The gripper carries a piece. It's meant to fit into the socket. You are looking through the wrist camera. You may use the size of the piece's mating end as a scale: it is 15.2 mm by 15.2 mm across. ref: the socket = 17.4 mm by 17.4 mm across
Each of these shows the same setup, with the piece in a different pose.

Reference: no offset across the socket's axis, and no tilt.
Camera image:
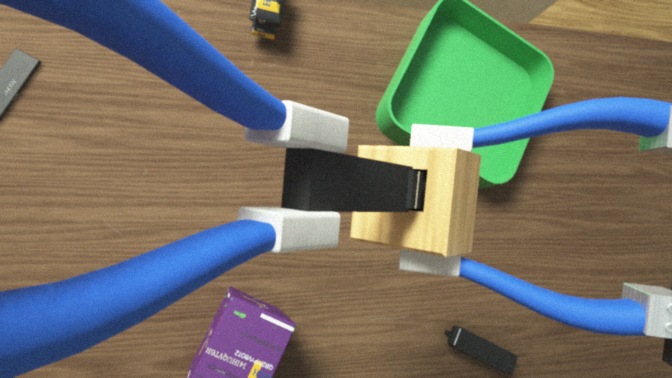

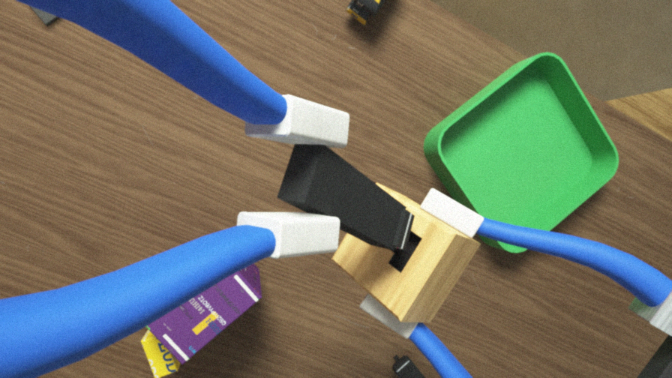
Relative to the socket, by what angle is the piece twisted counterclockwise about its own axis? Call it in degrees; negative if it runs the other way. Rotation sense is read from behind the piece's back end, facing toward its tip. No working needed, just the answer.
+21

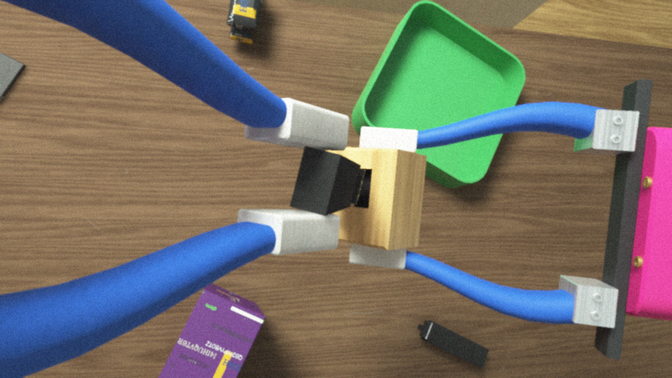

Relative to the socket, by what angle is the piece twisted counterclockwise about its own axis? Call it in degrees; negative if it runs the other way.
-9

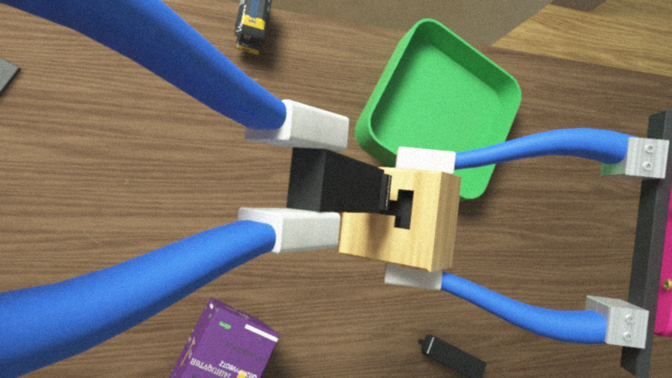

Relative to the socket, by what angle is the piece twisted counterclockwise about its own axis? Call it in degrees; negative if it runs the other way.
0

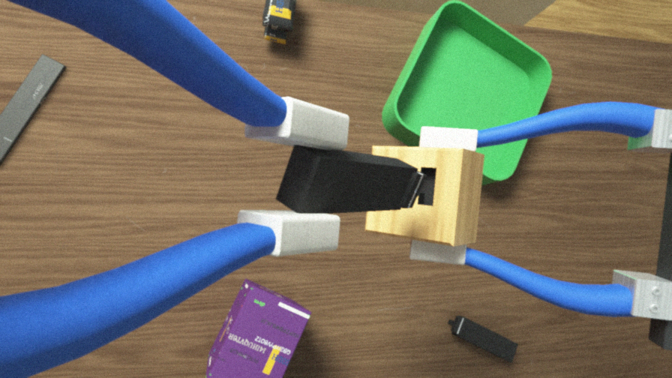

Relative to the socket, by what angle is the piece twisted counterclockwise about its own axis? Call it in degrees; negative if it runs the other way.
-21

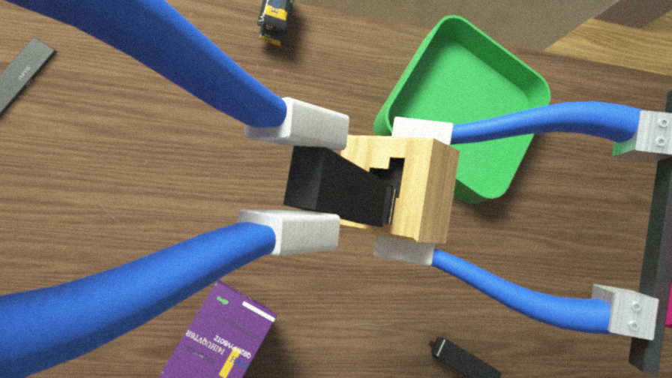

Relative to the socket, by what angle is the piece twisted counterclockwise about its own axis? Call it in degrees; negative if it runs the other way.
+1

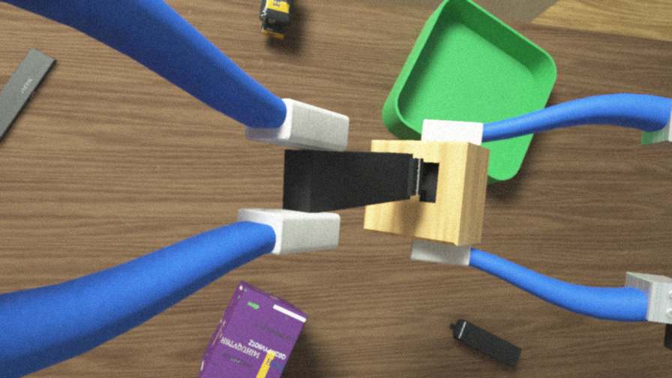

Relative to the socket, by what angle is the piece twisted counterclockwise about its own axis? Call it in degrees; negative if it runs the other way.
-1

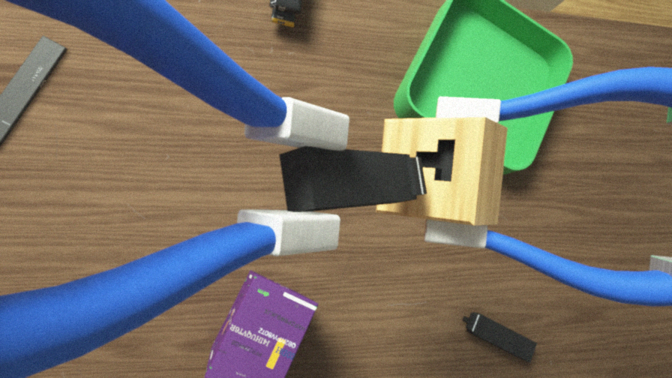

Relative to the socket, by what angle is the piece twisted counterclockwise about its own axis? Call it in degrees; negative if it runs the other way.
+14
